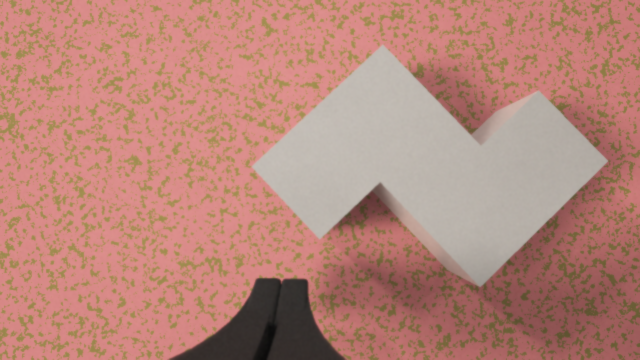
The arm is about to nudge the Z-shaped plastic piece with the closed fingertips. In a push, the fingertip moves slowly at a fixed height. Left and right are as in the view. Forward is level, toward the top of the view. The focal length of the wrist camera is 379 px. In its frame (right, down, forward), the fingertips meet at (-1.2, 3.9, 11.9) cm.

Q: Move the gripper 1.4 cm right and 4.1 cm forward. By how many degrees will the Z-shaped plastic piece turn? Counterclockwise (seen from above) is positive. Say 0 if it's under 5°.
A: -25
